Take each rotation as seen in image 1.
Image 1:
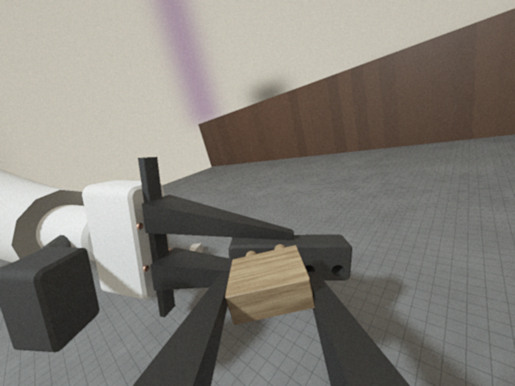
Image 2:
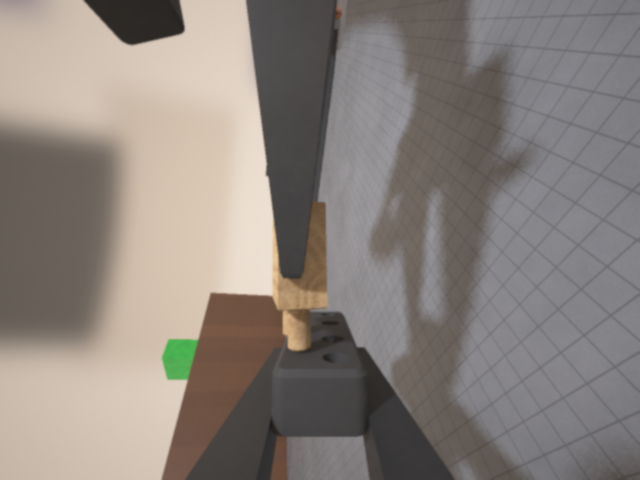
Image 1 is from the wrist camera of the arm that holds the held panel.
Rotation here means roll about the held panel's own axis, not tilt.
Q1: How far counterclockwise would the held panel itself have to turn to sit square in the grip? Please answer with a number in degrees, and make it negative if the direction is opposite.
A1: -12

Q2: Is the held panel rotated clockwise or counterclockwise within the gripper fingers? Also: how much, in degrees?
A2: counterclockwise, 12°

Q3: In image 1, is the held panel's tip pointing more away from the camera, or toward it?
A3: away
